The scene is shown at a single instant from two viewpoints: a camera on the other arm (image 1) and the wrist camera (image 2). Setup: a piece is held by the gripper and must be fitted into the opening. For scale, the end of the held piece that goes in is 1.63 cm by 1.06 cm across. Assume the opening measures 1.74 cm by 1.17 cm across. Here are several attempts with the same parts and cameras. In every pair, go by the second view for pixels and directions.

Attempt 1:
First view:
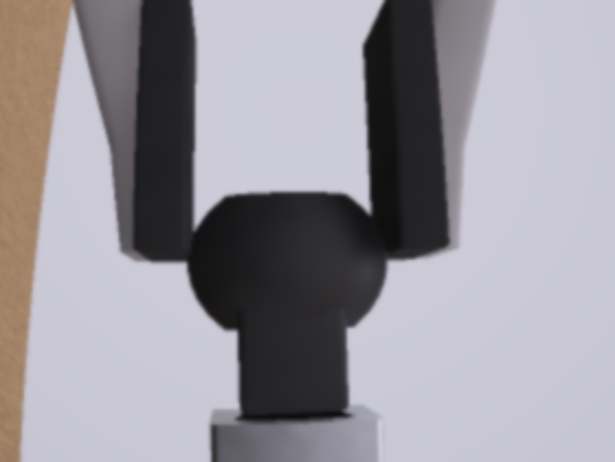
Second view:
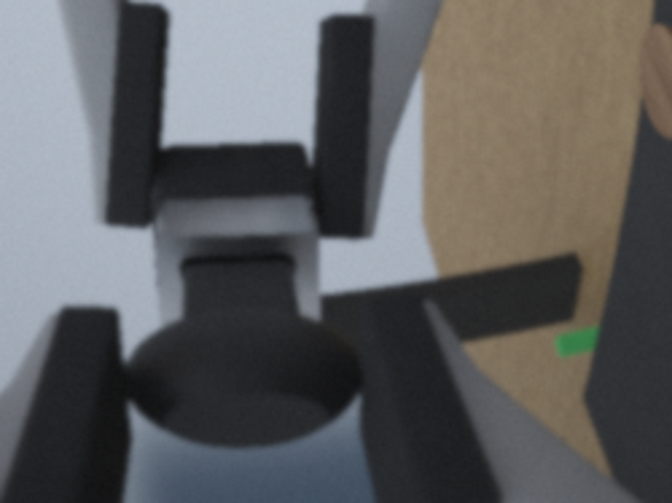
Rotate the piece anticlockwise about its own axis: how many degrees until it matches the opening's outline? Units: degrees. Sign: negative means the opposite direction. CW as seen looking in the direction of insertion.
0.0
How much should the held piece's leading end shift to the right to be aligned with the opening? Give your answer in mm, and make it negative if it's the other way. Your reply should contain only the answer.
0.0
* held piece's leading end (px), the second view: (239, 290)

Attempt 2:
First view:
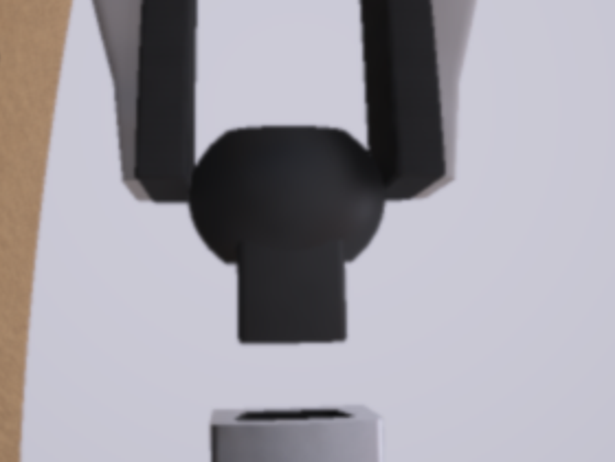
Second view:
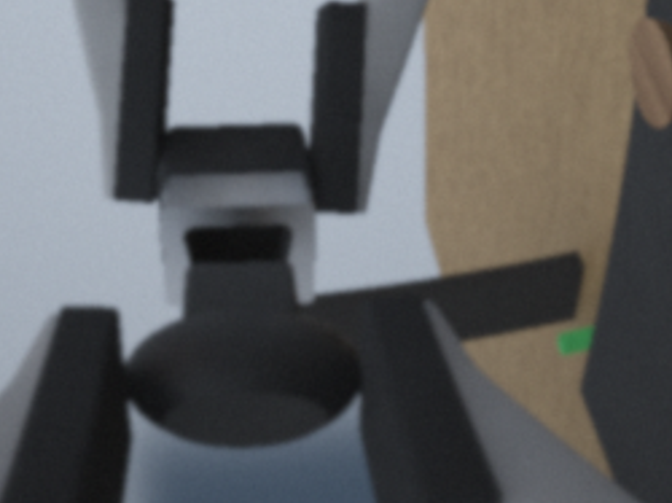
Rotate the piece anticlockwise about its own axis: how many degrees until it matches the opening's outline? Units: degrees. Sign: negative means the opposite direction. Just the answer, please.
0.0
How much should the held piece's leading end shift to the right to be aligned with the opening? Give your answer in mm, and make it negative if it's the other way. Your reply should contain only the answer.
0.0
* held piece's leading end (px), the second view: (240, 290)

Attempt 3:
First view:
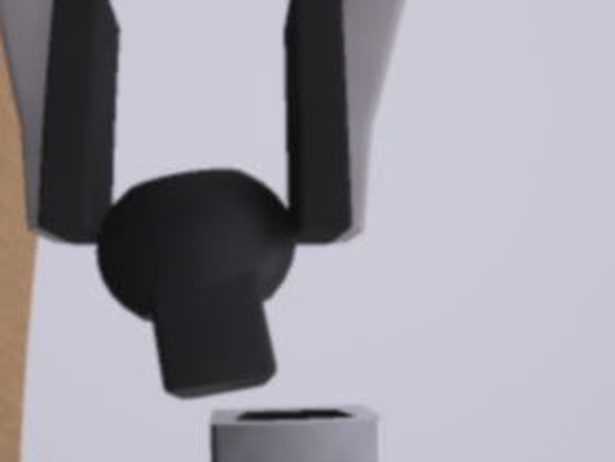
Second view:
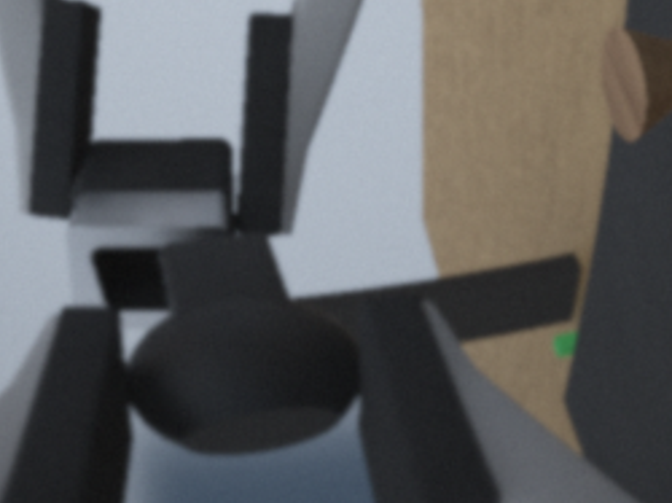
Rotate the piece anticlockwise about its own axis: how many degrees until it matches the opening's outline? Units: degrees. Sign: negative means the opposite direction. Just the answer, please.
0.0
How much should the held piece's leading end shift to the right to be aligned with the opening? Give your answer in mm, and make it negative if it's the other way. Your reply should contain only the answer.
-9.7
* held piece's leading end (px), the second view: (214, 262)

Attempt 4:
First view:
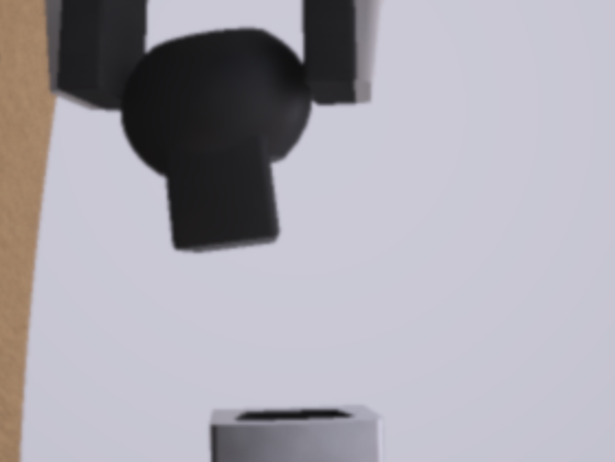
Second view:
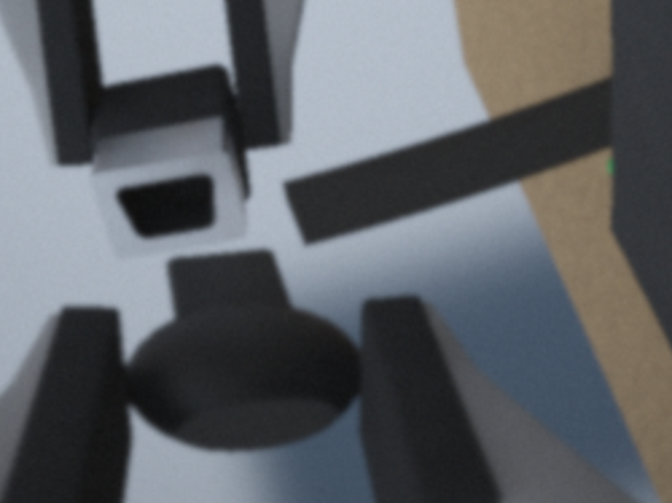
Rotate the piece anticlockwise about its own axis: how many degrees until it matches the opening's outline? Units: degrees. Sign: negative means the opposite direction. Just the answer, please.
10.5
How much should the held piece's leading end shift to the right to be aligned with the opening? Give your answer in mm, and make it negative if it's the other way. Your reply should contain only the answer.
-8.3
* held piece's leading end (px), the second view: (220, 278)
